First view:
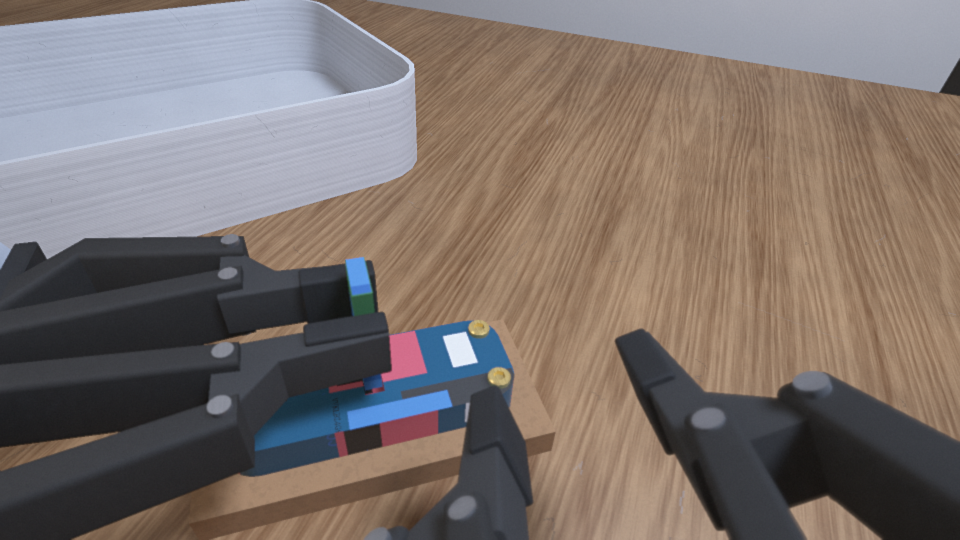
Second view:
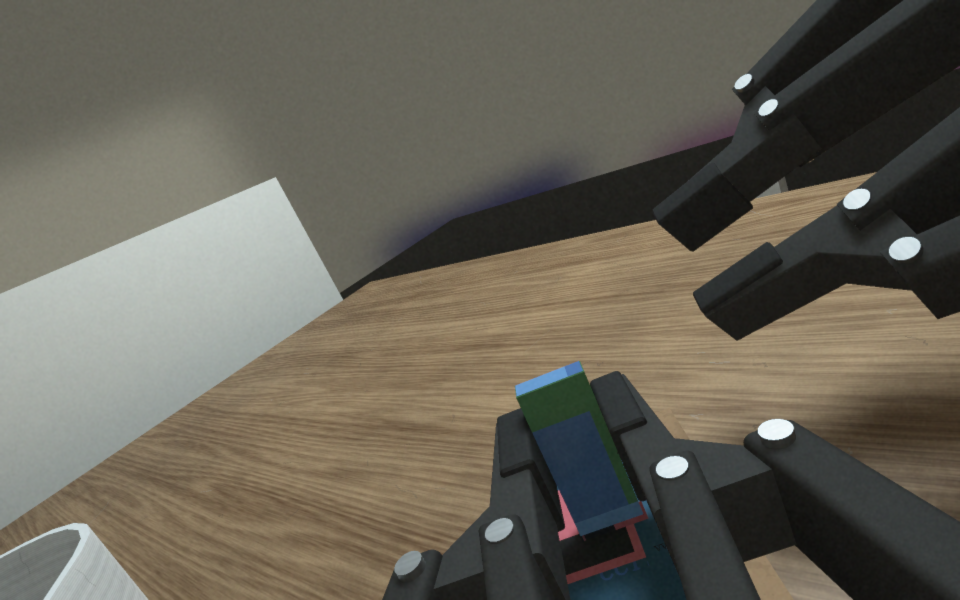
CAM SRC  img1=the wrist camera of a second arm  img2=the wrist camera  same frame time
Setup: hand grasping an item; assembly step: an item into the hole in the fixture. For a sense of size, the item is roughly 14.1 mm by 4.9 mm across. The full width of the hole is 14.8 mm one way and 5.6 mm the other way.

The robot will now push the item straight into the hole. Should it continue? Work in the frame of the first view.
Yes. It's lined up and straight, so push it straight in.
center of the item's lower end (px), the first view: (370, 369)
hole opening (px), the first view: (371, 373)
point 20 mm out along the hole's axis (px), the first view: (365, 324)
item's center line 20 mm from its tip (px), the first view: (364, 321)
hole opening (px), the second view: (612, 520)
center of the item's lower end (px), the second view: (609, 517)
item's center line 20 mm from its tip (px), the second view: (577, 444)
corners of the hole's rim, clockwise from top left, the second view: (578, 523), (641, 500), (648, 518), (582, 541)
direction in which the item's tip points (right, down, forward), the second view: [0.40, 0.87, 0.29]
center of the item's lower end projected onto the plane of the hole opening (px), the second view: (611, 521)
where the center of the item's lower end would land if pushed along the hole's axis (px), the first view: (370, 372)
